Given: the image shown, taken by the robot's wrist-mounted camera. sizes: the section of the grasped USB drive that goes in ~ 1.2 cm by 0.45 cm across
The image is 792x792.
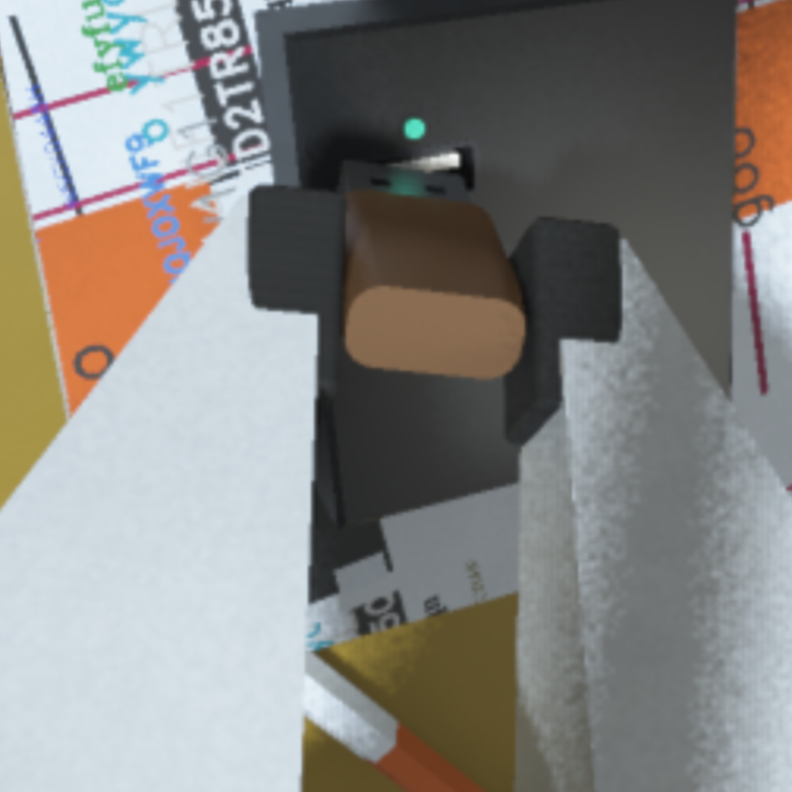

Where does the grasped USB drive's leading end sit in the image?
(399, 188)

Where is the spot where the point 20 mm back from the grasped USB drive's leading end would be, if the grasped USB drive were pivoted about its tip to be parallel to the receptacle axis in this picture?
(471, 252)

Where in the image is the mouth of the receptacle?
(417, 177)

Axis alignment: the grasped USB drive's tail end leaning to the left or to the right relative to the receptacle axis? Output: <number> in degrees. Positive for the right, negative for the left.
-13

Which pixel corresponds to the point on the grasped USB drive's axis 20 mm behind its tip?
(418, 266)

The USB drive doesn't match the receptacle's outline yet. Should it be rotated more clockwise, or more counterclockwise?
It should be rotated more counterclockwise.

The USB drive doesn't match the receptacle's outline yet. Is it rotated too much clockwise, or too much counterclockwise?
It's rotated too much clockwise.

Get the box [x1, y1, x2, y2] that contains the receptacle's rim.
[356, 145, 475, 210]

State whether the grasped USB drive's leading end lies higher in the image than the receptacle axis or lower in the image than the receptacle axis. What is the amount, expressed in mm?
0.4 mm lower

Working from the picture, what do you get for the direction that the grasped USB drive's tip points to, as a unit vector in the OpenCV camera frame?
[-0.14, -0.38, 0.91]

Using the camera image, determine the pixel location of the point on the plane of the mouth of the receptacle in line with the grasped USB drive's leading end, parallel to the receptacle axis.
(394, 183)

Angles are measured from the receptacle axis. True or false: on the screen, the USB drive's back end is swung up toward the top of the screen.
False

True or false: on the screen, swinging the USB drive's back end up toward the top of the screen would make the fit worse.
False
